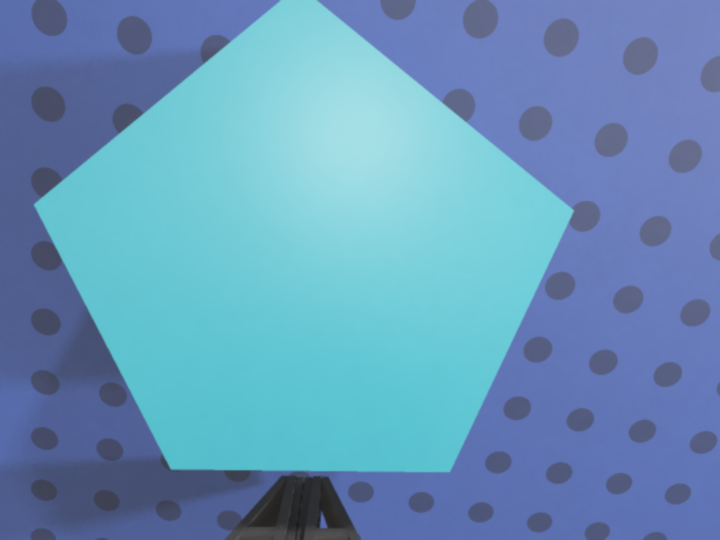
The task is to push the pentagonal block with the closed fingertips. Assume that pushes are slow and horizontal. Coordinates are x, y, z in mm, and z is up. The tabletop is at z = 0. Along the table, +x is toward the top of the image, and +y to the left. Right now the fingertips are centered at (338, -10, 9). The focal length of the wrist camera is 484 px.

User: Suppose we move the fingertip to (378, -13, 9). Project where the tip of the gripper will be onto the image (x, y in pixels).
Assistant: (318, 317)

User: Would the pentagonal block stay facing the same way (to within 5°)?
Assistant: Yes

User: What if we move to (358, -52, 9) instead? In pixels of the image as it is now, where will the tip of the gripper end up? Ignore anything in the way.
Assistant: (514, 411)
